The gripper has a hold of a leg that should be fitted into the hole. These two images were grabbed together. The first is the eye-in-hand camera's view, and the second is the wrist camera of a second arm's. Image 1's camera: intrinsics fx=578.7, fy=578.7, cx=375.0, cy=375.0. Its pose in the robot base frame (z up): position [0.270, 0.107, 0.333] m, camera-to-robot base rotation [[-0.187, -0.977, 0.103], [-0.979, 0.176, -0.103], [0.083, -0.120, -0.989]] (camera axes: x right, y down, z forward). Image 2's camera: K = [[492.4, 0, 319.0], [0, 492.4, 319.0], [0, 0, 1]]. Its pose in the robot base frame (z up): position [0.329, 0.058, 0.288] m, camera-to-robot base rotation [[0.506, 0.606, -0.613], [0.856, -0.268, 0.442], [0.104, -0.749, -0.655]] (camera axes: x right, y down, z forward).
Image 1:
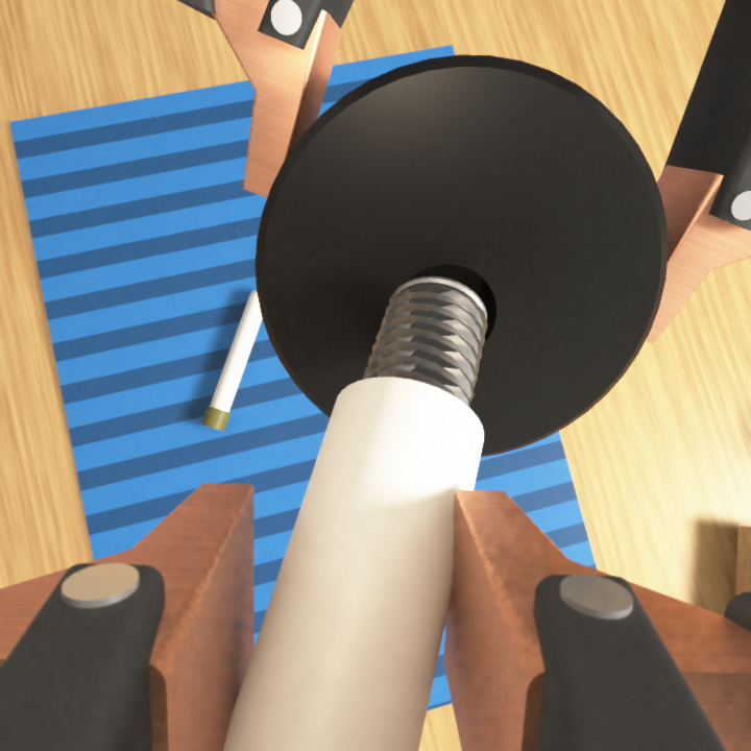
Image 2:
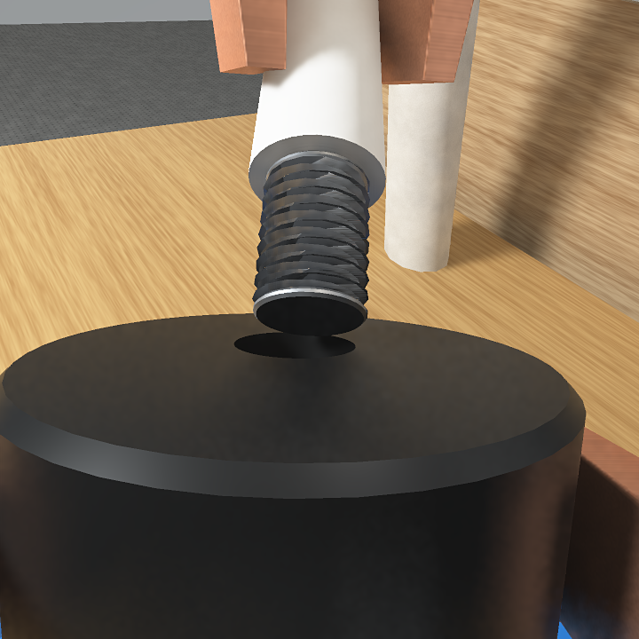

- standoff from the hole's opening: 3.8 mm
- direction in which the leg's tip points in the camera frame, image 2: [-0.04, 0.93, -0.36]

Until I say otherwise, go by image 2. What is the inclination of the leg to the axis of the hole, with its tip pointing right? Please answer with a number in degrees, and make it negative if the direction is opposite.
-2

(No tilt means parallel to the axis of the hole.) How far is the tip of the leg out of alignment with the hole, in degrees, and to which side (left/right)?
2 degrees, left
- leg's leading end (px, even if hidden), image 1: (438, 311)
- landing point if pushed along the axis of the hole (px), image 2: (309, 345)
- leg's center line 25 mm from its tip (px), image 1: (402, 444)
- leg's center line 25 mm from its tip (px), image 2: (317, 166)

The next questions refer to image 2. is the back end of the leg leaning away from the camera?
yes

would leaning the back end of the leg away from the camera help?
no

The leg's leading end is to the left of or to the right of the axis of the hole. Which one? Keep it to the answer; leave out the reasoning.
right

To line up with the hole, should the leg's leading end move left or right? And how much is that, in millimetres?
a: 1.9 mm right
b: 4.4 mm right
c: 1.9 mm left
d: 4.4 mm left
c
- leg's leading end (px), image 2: (309, 318)
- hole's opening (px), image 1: (445, 314)
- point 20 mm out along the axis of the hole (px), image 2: (299, 194)
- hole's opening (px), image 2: (295, 343)
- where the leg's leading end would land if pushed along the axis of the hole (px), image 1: (437, 304)

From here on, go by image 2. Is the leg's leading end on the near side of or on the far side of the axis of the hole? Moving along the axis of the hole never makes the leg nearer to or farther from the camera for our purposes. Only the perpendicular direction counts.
near side

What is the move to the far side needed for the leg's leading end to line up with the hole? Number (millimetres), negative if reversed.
1.1

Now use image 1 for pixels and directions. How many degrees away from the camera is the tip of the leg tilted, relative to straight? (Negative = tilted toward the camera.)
-26°

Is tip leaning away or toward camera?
toward

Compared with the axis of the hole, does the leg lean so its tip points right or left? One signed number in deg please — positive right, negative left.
17
